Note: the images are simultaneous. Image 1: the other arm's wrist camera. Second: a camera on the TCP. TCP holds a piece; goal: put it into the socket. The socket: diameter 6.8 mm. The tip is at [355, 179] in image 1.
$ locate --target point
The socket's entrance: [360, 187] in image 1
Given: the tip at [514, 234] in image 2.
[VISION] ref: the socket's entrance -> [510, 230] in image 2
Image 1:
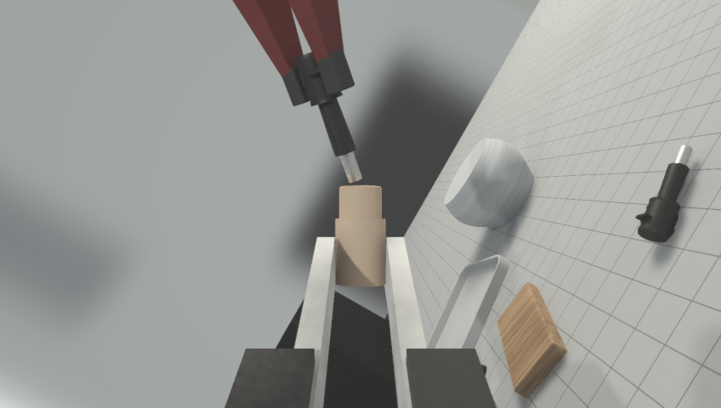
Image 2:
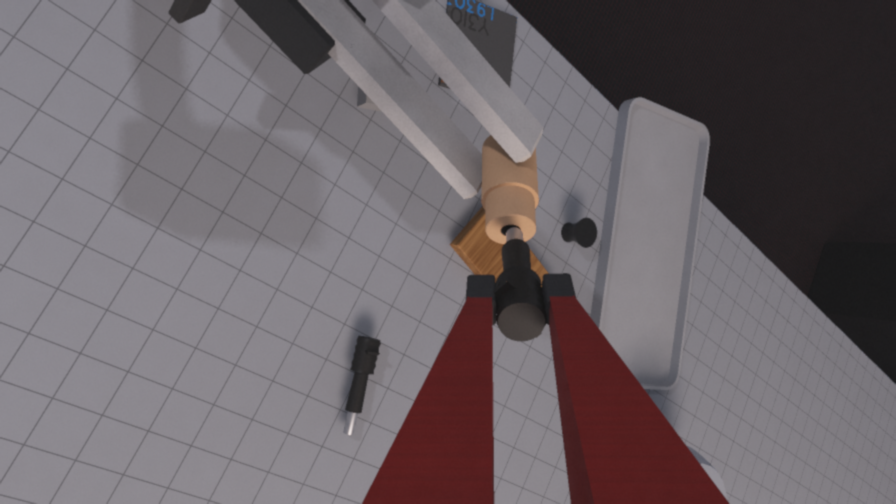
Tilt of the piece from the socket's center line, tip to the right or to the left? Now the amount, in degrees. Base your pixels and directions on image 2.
1° left
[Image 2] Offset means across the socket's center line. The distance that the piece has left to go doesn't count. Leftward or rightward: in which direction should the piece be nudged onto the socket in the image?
Leftward
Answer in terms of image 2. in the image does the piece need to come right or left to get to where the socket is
left
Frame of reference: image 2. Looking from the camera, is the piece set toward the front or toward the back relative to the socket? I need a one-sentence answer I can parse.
It is set toward the front.
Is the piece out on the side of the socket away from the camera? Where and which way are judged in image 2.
No
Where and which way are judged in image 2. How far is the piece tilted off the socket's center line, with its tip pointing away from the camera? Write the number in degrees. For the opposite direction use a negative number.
27
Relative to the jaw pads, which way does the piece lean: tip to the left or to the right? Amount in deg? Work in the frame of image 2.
0°
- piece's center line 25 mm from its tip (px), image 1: [335, 123]
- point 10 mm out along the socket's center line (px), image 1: [360, 163]
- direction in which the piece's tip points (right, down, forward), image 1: [0.33, 0.90, 0.27]
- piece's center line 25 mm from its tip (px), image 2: [517, 270]
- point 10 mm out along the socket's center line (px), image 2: [511, 253]
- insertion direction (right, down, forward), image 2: [0.04, -0.82, 0.57]
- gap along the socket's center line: 3 mm
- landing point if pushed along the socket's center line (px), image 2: [514, 227]
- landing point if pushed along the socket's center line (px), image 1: [355, 187]
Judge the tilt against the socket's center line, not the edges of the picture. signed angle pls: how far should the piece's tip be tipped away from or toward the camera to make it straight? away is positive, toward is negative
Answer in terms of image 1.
-19°
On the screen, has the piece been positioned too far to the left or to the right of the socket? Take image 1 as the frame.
It has been positioned too far to the left.
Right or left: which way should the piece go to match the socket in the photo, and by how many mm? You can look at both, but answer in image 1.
Right, 2 mm
